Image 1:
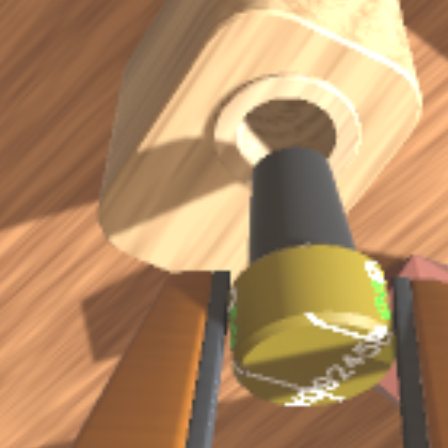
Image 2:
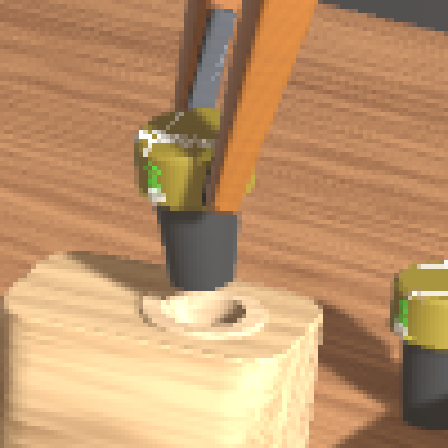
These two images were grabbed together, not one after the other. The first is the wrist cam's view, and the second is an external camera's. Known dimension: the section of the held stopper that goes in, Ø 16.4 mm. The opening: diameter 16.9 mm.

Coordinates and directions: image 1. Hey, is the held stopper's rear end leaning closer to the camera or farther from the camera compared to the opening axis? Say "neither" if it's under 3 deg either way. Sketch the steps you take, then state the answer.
If it were straight, the held stopper would be seen about 43° from end-on
It's seen about 53° from end-on
Its rear end leans 53 - 43 = 10° farther from the camera, so its leading end points closer to the camera
Final answer: Farther
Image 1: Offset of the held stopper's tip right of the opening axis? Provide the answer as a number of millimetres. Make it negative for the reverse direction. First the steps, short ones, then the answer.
Leading end at [291, 173], opening at [286, 137]
Gap along the axis ≈ 7.2 mm
Pushed straight in, it lands at [289, 142]
Its miss has a component of 2.7 px right
Scale that way ≈ 5.93 px/mm
Offset = 2.7 / 5.93 = 0.5 mm
Final answer: 0.5
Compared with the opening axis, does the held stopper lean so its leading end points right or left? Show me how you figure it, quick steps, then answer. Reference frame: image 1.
Leading end at [291, 173]
30 mm back along its center line: [315, 356]
If it were straight, that would be at [299, 335]
The difference has a component of 15.1 px right
At about 7.36 px/mm, that's 15.1 / 7.36 = 2.1 mm
Its rear end leans asin(2.1 / 30) = 4° that way, so its leading end points left
Final answer: Left
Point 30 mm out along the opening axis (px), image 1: [293, 285]
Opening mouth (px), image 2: [203, 308]
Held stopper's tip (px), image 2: [202, 276]
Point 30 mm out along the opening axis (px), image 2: [217, 166]
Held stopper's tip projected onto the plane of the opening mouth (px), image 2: [198, 309]
